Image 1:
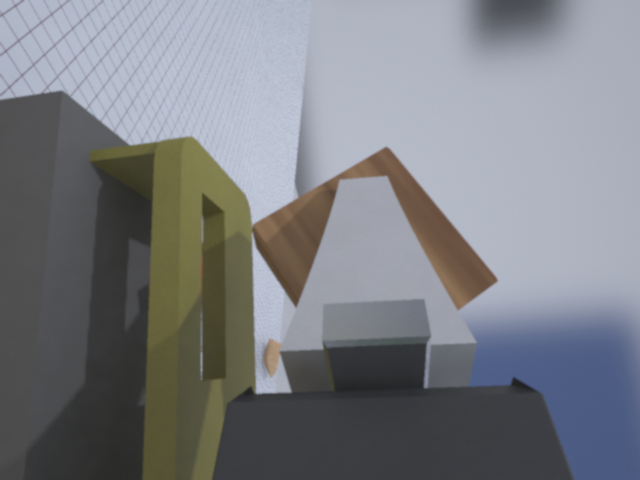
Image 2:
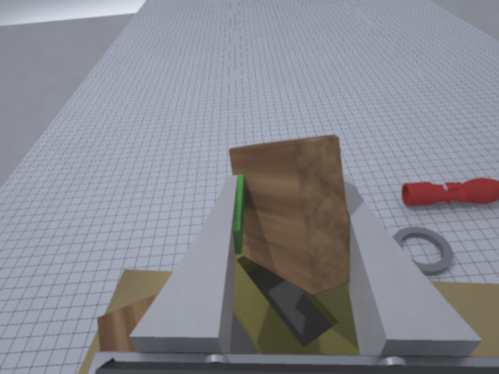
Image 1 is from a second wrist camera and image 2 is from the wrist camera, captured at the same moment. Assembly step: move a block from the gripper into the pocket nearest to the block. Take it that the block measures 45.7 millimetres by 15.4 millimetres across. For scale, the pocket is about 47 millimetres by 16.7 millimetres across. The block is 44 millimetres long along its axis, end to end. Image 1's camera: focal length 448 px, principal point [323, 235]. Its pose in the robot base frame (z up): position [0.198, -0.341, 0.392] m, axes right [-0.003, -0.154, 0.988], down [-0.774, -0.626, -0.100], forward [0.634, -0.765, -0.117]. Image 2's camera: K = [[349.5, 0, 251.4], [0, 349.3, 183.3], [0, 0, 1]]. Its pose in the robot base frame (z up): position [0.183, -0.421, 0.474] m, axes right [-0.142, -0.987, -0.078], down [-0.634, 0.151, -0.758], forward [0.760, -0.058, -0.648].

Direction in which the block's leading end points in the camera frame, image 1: [-0.82, 0.51, -0.25]
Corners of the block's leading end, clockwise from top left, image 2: [248, 258], [277, 249], [351, 281], [314, 295]
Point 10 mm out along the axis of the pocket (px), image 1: [250, 283]
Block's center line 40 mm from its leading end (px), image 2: [276, 154]
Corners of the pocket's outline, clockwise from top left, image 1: [202, 192], [224, 211], [226, 378], [201, 381]
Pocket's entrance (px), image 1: [214, 286]
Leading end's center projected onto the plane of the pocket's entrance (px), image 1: [213, 315]
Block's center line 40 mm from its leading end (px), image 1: [421, 227]
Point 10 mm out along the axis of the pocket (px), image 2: [282, 273]
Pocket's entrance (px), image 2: [282, 288]
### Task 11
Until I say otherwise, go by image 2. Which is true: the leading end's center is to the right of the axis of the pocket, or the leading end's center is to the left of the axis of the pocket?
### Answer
Right
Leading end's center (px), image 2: [292, 268]
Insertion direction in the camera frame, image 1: [-0.99, 0.10, 0.12]
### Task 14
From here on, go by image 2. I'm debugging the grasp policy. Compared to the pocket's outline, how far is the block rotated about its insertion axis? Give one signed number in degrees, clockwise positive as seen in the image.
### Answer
2°
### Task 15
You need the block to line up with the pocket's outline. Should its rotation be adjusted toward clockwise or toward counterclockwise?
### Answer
It should be adjusted toward counterclockwise.
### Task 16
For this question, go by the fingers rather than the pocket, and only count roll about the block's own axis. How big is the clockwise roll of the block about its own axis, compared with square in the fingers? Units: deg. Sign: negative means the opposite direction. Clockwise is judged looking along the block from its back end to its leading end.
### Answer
-29
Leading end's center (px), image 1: [299, 308]
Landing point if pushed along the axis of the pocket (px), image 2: [292, 303]
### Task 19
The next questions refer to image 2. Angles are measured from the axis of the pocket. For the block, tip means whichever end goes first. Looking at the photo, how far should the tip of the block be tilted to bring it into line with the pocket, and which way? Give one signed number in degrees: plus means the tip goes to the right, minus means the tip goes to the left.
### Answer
-6°
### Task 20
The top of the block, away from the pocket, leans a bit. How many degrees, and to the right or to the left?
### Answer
6° to the left
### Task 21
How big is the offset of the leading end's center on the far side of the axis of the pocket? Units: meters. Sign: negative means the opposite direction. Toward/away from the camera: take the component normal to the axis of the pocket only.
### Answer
-0.007
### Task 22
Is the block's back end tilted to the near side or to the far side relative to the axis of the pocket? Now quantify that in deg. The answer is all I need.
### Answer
Far side, 33°
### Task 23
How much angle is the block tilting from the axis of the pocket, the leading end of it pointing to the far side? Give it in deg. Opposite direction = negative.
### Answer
-33
